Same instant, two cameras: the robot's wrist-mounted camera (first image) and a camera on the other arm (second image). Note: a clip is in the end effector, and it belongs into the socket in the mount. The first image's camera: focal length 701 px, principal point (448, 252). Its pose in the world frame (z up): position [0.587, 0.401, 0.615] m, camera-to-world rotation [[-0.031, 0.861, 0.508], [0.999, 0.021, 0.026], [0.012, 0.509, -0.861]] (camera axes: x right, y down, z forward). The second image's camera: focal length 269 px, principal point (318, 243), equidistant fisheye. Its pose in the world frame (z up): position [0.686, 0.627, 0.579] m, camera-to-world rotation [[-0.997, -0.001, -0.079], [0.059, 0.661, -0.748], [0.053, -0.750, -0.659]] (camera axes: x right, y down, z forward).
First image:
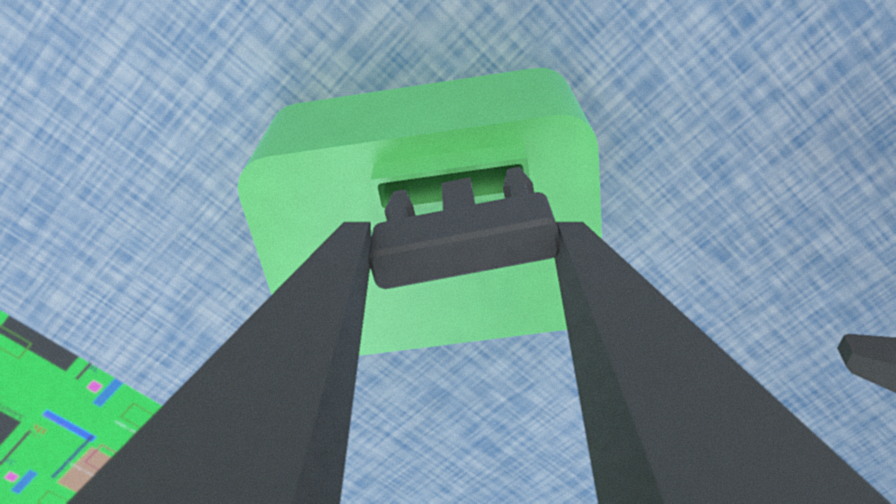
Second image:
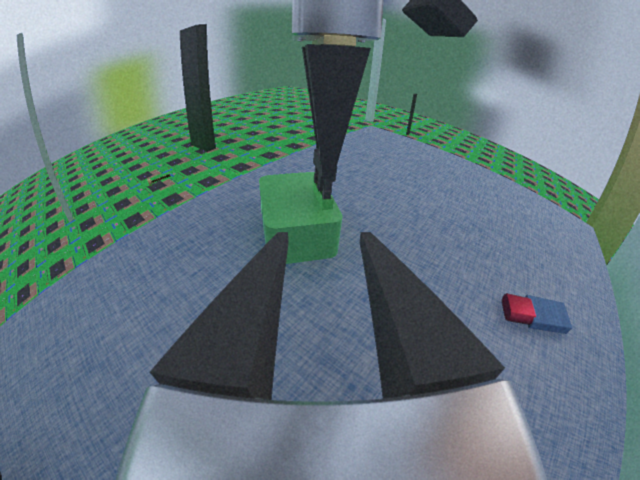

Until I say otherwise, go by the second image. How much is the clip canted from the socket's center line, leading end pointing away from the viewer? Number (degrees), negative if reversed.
0.5

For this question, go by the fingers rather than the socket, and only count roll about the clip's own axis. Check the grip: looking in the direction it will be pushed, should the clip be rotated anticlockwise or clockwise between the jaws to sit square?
It should be rotated clockwise between the jaws.

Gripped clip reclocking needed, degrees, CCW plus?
-11.4°

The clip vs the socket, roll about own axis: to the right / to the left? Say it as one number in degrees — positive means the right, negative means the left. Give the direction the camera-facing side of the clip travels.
3.0

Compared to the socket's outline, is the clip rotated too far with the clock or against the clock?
against

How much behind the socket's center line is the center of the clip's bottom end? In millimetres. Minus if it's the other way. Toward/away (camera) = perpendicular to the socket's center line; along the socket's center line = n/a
-1.9

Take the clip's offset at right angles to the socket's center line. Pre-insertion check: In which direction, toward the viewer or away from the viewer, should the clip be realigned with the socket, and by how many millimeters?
Away from the viewer, 1.9 mm
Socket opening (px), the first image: (451, 186)
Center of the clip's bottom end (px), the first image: (458, 191)
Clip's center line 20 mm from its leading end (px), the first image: (461, 227)
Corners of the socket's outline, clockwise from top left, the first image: (376, 183), (523, 163), (525, 189), (382, 209)
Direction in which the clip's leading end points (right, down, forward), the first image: [-0.02, -0.48, 0.88]
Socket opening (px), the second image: (322, 189)
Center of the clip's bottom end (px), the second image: (321, 189)
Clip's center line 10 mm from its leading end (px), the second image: (322, 180)
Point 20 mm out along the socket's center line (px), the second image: (324, 170)
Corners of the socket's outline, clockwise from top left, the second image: (314, 180), (321, 179), (331, 199), (323, 199)
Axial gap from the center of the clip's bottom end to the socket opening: 0.5 mm
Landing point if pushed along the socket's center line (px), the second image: (321, 190)
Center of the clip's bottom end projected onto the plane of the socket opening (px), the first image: (458, 190)

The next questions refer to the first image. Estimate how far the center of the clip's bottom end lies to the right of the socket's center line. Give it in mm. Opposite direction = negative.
1.7

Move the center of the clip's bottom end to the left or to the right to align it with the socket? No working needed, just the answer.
Left
